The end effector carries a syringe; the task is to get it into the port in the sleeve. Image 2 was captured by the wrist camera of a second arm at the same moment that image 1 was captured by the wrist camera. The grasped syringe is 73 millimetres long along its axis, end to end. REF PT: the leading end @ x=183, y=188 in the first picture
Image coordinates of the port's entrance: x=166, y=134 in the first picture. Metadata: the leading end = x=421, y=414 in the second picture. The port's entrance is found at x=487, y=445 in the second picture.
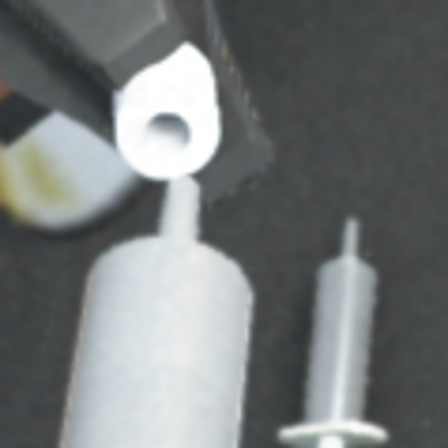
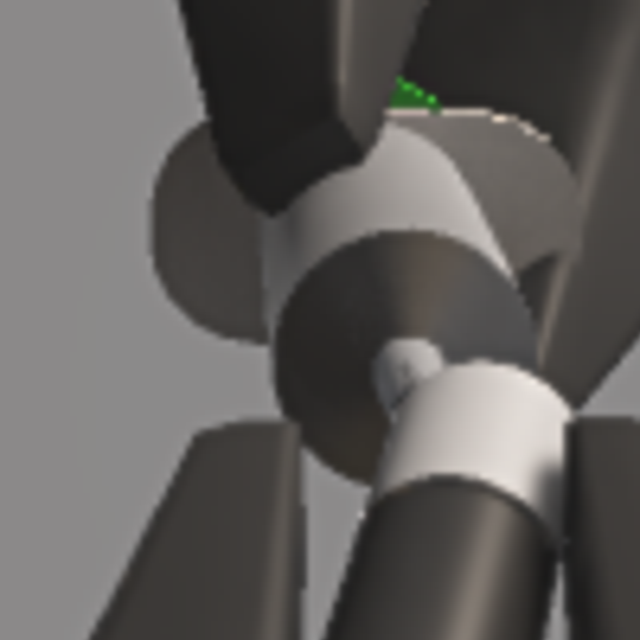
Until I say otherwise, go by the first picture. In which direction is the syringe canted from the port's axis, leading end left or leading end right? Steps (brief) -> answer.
Leading end at x=183, y=188
20 mm back along its center line: x=161, y=353
If it were straight, that would be at x=191, y=294
The difference has a component of 33.4 px left
At about 11.73 px/mm, that's 33.4 / 11.73 = 2.8 mm
Its tail end leans asin(2.8 / 20) = 8° that way, so its leading end points right
Answer: right

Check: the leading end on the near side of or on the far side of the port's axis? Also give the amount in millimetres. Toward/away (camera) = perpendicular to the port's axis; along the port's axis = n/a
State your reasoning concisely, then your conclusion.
The first picture: leading end at x=183, y=188, port at x=166, y=134
The second picture: leading end at x=421, y=414, port at x=487, y=445
Let g be the gap along the axis, d the offset away from the first picture's camera, and s the offset to the right in the first picture
s ≈ 1.2 mm
In the first picture it looks 5.0 mm out along the axis: 0.42 g + 0.91 d - 0.01 s = 5.0
In the second picture it looks 0.6 mm out along the axis: 0.51 g - 0.58 d + 0.64 s = 0.6
Solving: g = 3.9 mm, d = 3.7 mm
Answer: 3.7 mm to the far side

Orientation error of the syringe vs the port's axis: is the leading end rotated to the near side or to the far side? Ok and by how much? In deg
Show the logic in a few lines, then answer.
Leading end at x=183, y=188
20 mm back along its center line: x=161, y=353
If it were straight, that would be at x=191, y=294
The difference has a component of 64.2 px to the far side
At about 10.11 px/mm, that's 64.2 / 10.11 = 6.4 mm
Its tail end leans asin(6.4 / 20) = 19° that way, so its leading end points to the near side
Answer: 19° to the near side

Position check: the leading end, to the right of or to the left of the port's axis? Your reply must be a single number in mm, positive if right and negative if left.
1.2

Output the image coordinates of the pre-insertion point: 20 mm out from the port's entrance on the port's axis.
x=172, y=234

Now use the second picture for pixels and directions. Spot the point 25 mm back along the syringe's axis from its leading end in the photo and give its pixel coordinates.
x=393, y=319

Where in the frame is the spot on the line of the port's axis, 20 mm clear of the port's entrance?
x=535, y=265

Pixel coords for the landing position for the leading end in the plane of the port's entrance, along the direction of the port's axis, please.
x=409, y=452

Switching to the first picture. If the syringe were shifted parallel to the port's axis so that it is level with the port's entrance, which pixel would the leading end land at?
x=182, y=169
